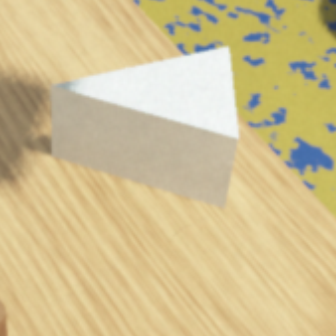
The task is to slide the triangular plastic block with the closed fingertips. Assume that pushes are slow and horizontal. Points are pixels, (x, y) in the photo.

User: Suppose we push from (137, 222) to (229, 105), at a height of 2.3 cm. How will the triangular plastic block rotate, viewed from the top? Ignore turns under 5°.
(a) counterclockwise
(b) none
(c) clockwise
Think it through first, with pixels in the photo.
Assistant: In the photo, it goes mostly up.
The center of mass is at (168, 125). Projected to the push's height, it's at (168, 120).
The push's line passes right of the center of mass.
Pushing up, right of the center of mass, turns it counterclockwise.
Answer: a
